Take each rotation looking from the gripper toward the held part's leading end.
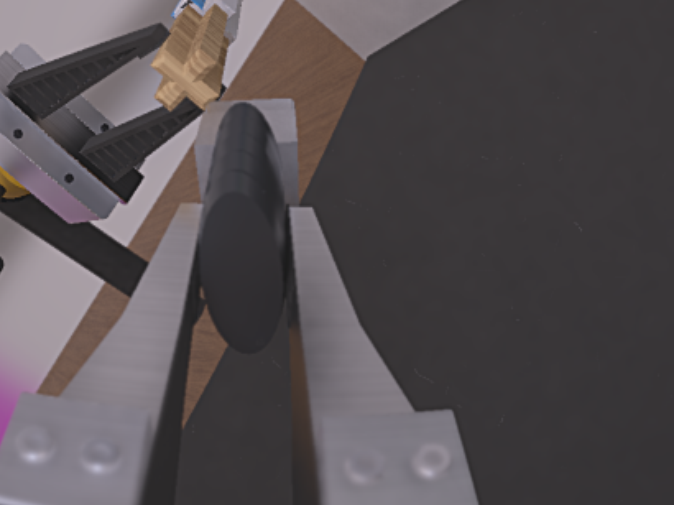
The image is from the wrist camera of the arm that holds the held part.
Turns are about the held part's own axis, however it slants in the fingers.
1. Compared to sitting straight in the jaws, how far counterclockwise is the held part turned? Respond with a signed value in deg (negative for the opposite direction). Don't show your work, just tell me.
5
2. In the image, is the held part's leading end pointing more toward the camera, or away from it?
Away
